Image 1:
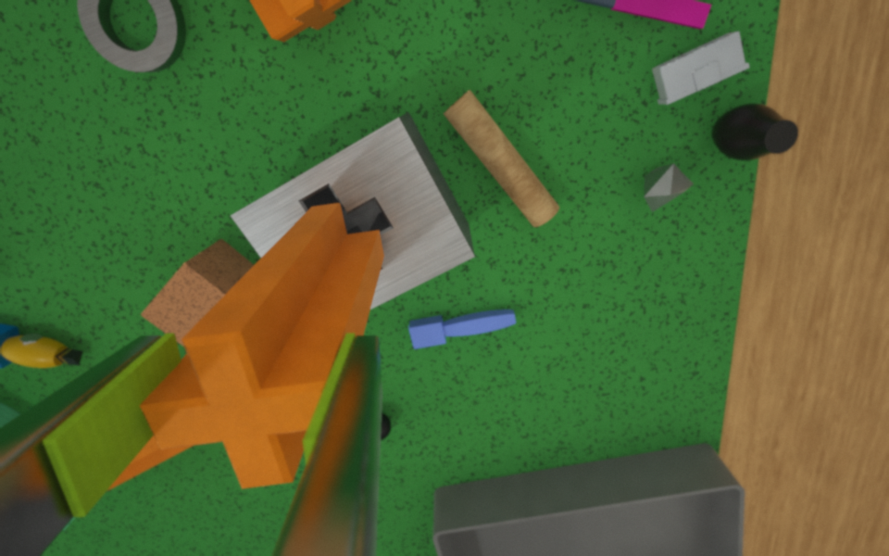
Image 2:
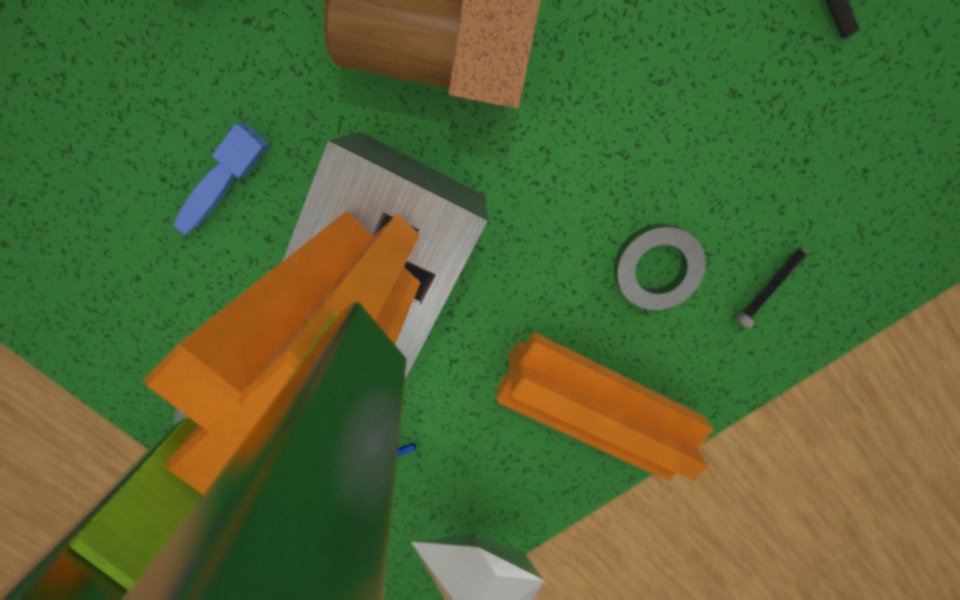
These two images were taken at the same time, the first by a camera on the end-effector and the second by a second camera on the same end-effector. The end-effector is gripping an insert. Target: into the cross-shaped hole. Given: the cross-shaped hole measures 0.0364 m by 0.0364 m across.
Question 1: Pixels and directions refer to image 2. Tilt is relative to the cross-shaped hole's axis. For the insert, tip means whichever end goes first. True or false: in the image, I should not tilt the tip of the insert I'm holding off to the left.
False
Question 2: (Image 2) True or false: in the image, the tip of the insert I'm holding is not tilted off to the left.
True
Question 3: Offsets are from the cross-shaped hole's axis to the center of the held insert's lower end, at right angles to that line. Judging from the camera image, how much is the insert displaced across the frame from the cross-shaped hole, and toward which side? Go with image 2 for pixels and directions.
1.1 mm toward the left
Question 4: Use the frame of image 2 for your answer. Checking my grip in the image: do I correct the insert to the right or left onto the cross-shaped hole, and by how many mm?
Right, 1.1 mm
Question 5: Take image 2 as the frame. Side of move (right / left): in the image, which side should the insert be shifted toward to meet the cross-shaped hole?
Right
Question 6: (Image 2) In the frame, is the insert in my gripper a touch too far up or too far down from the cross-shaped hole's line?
up
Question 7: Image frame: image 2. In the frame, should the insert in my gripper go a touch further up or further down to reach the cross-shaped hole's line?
down
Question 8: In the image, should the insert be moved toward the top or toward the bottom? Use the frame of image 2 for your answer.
Bottom
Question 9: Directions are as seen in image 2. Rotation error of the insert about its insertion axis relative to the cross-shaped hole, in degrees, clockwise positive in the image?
+21
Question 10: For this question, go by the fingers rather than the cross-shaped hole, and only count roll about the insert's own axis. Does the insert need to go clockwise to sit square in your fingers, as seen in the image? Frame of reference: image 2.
Yes
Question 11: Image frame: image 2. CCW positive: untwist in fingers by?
-8°
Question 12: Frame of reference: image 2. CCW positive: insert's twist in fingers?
+8°
